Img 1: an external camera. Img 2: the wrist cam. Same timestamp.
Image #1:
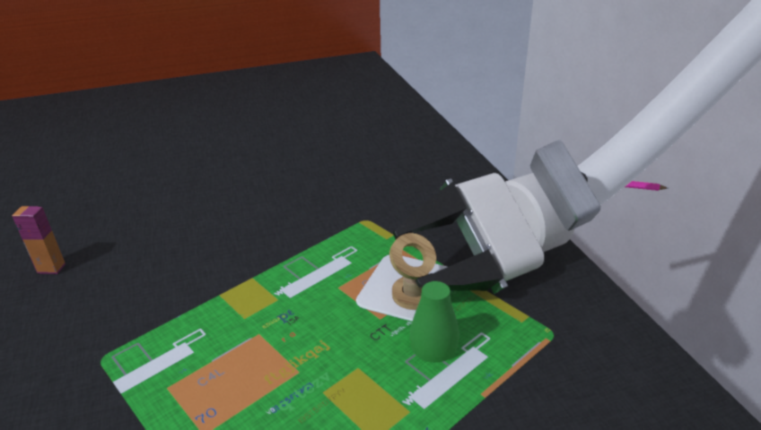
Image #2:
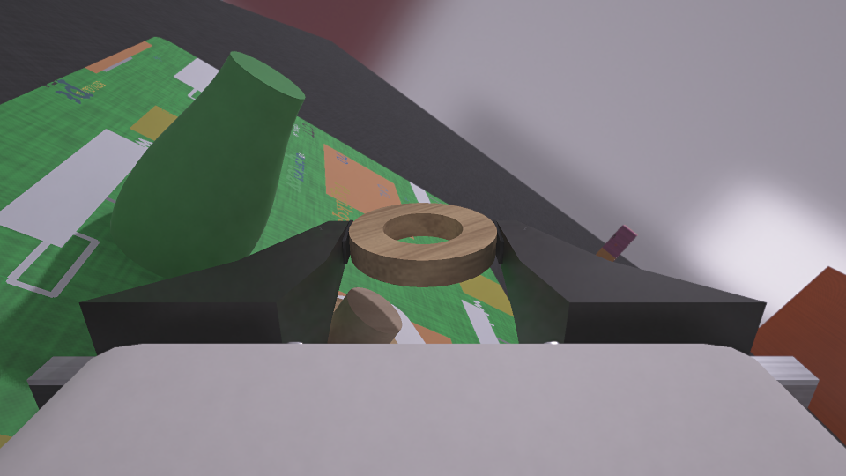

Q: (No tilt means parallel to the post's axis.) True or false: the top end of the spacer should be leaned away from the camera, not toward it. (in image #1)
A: True

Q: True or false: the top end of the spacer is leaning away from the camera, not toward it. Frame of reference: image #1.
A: False

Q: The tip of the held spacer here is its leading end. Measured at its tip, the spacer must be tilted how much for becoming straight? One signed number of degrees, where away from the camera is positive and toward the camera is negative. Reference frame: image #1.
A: -30°

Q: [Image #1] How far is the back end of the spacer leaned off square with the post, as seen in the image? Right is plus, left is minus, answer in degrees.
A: 19°

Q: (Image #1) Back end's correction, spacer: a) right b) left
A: b

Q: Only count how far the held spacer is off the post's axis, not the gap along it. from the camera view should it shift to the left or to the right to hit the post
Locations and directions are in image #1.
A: to the right
